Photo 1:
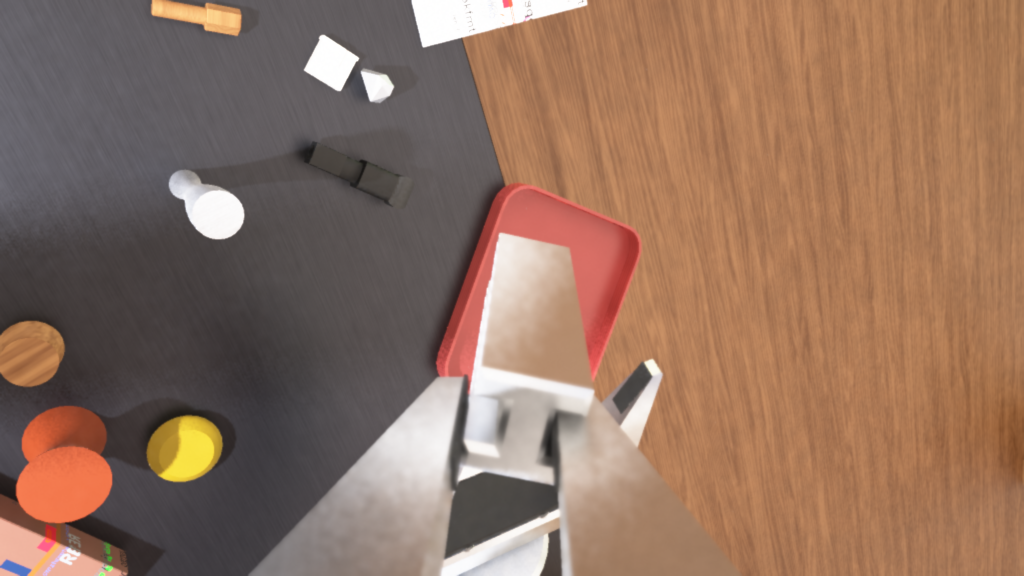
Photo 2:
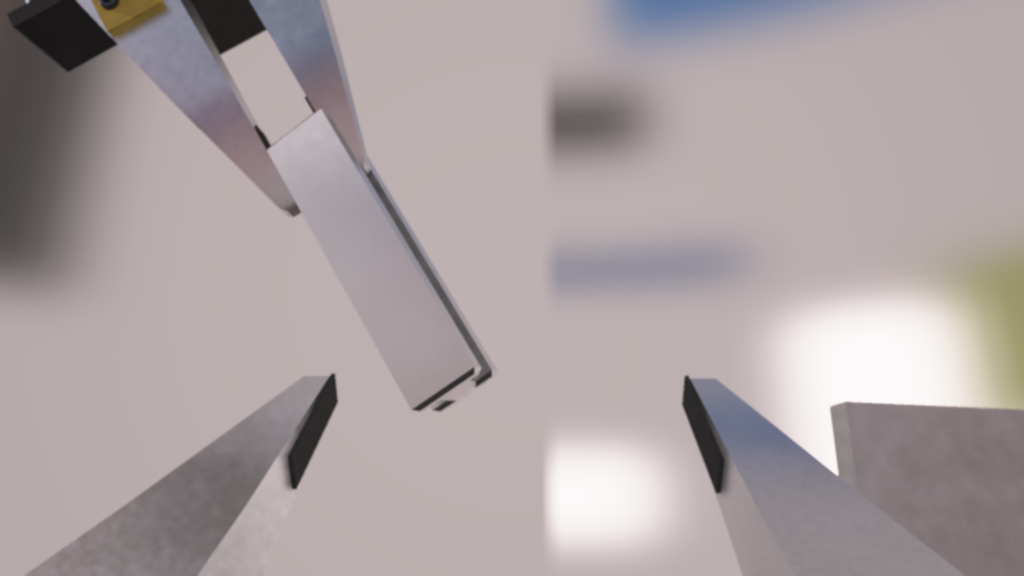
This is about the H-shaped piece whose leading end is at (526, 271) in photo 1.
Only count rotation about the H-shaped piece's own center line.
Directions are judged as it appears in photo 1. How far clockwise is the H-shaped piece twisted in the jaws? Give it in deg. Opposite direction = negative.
12
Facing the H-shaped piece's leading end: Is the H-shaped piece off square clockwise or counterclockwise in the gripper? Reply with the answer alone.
counterclockwise
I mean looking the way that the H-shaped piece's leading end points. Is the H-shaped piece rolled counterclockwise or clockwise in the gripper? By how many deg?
12° clockwise
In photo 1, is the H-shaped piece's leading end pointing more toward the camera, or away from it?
away
